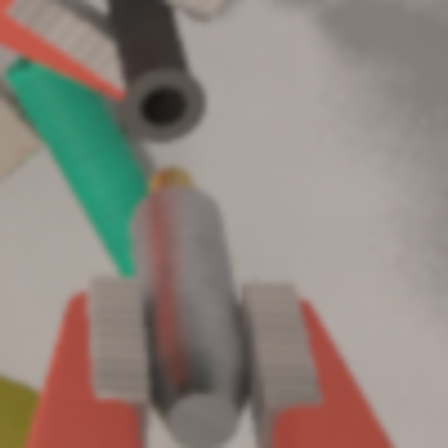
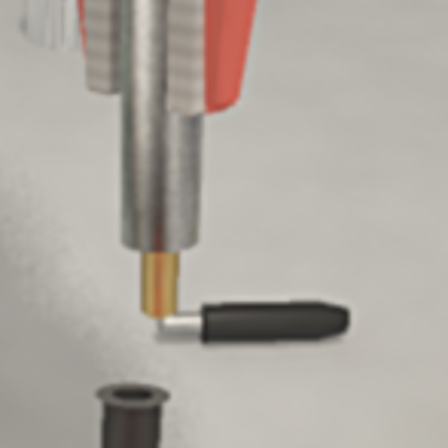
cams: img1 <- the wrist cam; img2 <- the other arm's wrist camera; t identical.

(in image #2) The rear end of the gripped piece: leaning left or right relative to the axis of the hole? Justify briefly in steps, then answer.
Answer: Tip at (158, 314)
30 mm back along its center line: (162, 98)
If it were straight, that would be at (171, 93)
The difference has a component of 9.4 px left
At about 7.65 px/mm, that's 9.4 / 7.65 = 1.2 mm
Its rear end leans asin(1.2 / 30) = 2° that way, so its tip points right
Answer: Left

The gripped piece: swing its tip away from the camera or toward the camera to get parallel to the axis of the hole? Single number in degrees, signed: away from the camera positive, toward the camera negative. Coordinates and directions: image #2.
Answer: -8

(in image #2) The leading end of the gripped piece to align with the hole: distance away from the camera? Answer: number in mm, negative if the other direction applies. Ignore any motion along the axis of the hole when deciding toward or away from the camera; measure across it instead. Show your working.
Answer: Image #2: tip at (158, 314), hole at (132, 394)
Image #1: tip at (171, 183), hole at (163, 106)
Let g be the gap along the axis, d the offset away from image #2's camera, and s the offset to the right in image #2
s ≈ 3.1 mm
In image #2 it looks 11.7 mm out along the axis: 0.95 g + 0.31 d = 11.7
In image #1 it looks -1.3 mm across the axis (right is positive): 0.54 d - 0.84 s = -1.3
Solving: g = 11.5 mm, d = 2.4 mm
Answer: -2.4

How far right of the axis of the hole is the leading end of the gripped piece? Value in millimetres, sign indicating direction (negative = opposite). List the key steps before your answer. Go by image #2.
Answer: Tip at (158, 314), hole at (132, 394)
Gap along the axis ≈ 11.5 mm
Pushed straight in, it lands at (154, 390)
Its miss has a component of 21.3 px right
Scale that way ≈ 6.84 px/mm
Offset = 21.3 / 6.84 = 3.1 mm
Answer: 3.1

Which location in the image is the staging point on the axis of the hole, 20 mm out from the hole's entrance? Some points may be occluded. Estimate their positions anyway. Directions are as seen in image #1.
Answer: (185, 196)

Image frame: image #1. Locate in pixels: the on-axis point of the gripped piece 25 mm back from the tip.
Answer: (185, 287)

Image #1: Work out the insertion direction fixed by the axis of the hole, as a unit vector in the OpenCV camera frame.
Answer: [-0.03, -0.63, 0.78]

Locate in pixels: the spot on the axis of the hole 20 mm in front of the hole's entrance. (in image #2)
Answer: (139, 257)

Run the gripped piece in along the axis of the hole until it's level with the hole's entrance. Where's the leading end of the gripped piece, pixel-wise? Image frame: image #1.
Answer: (159, 132)
